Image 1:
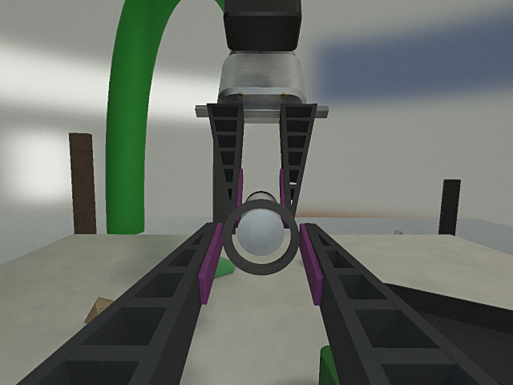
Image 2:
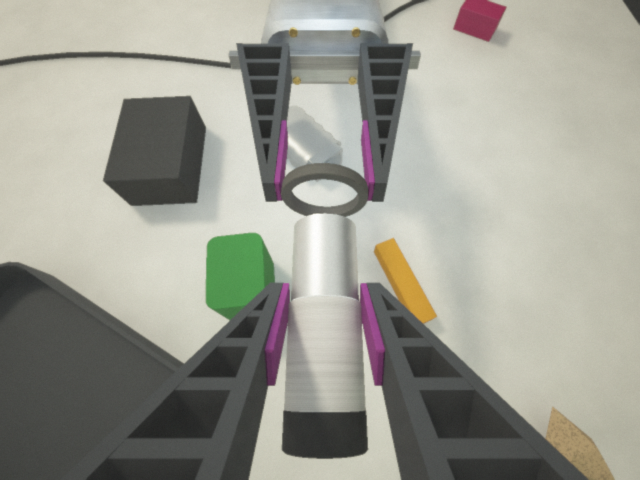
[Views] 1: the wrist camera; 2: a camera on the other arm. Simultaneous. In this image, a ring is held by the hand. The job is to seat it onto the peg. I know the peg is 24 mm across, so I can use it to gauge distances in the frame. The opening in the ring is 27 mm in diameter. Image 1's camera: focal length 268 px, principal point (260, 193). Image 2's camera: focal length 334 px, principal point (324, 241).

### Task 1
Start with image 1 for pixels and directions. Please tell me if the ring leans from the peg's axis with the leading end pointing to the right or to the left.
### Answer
right
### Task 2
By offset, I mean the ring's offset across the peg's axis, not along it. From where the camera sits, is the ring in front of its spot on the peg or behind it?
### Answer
in front
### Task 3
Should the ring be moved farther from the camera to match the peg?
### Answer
Yes
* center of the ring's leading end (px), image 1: (261, 235)
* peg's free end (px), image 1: (260, 233)
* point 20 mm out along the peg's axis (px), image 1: (260, 245)
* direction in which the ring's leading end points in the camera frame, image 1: [0.05, -0.13, 0.99]
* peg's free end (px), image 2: (324, 228)
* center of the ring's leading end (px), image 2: (324, 199)
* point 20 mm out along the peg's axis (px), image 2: (324, 184)
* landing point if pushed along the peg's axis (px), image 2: (324, 226)
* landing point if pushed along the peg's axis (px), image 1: (261, 229)
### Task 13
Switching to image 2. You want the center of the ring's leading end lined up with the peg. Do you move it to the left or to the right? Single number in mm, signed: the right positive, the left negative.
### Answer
0.2
